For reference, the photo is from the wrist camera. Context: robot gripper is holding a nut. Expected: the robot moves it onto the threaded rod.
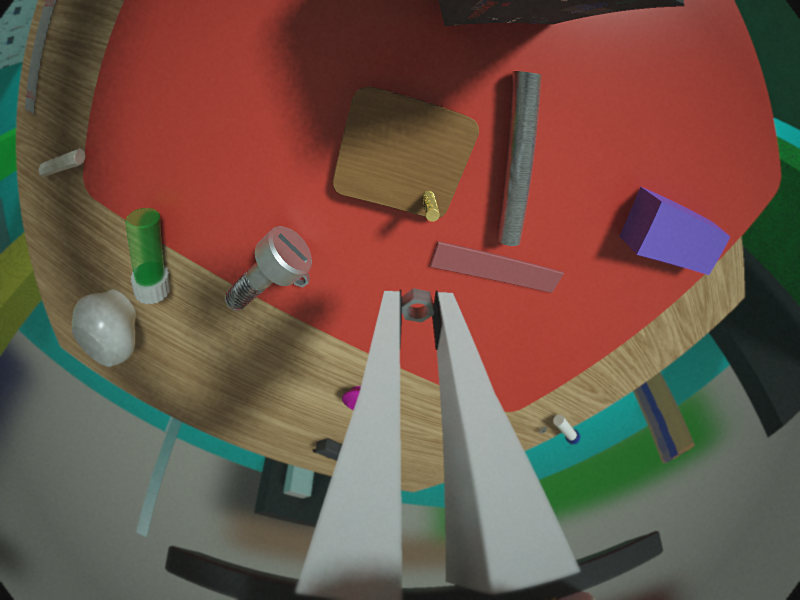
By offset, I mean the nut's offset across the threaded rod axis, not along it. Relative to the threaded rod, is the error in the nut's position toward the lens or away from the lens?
Away from the lens
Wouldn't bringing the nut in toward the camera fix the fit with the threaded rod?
Yes
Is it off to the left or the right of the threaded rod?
left
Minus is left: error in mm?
-9.6 mm
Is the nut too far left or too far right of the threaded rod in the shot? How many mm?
Left, 9.6 mm
